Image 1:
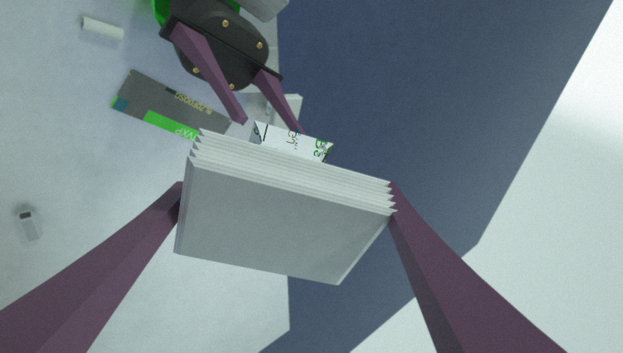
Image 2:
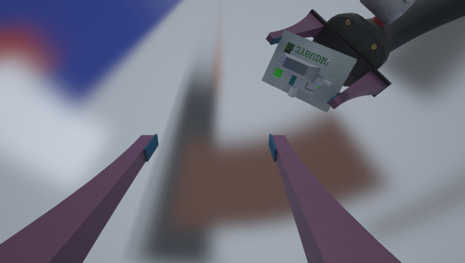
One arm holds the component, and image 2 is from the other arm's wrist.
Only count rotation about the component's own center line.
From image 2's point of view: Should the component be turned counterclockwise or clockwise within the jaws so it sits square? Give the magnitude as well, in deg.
19.9° clockwise
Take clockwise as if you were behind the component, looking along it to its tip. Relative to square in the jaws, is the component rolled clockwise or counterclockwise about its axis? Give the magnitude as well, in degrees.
19.9° clockwise
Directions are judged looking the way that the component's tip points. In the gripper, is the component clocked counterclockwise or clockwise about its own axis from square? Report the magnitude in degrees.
19.9° clockwise
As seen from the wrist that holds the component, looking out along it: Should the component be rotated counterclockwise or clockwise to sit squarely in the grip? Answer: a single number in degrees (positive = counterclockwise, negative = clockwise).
19.9
